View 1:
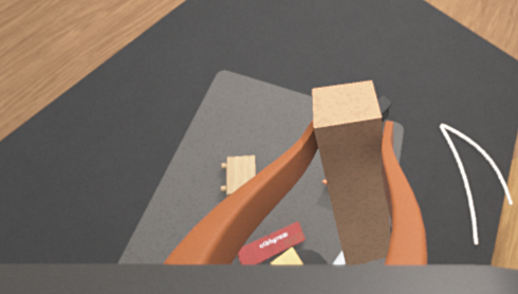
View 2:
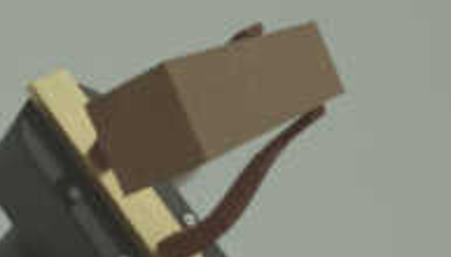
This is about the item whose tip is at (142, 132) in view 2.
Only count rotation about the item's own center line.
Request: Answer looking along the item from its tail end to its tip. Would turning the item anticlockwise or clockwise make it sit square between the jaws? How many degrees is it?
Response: 14° clockwise
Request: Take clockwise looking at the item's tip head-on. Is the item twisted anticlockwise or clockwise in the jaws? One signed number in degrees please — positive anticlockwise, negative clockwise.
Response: -14
